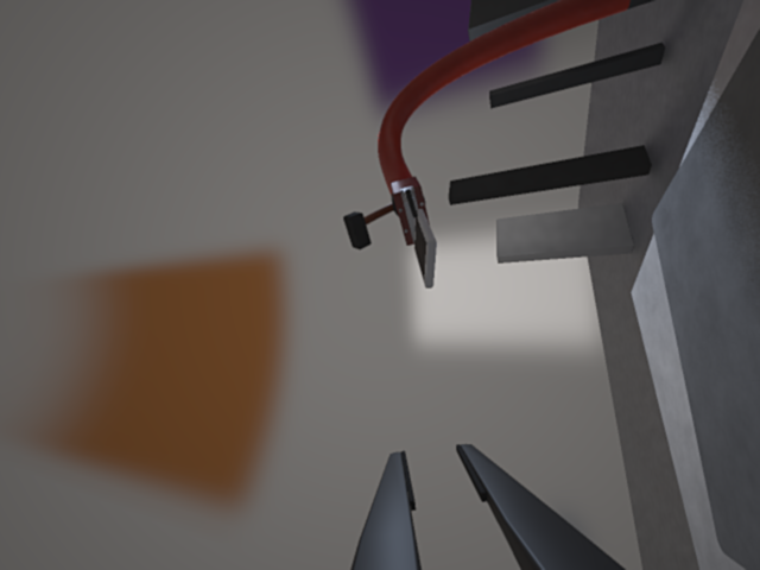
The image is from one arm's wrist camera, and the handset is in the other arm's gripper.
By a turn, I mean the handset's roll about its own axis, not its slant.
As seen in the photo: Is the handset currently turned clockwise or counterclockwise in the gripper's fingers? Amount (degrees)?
clockwise, 15 degrees
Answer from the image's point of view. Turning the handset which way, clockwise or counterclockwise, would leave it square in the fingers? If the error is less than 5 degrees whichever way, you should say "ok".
counterclockwise
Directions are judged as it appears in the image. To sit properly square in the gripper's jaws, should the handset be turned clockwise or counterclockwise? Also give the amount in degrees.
counterclockwise, 15 degrees
